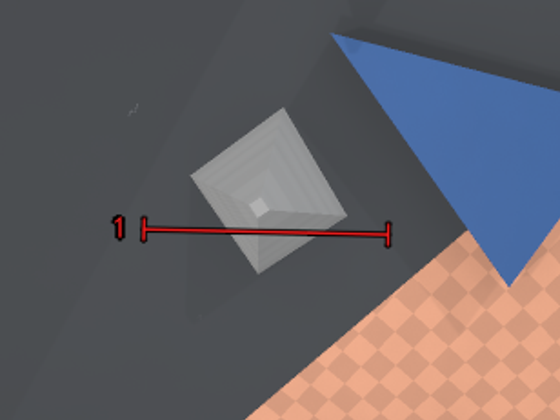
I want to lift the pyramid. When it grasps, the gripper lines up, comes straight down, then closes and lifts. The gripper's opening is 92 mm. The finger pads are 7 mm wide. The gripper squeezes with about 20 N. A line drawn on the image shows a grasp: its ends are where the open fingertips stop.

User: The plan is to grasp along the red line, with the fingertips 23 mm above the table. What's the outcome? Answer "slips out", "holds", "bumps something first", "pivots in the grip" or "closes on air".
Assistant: slips out
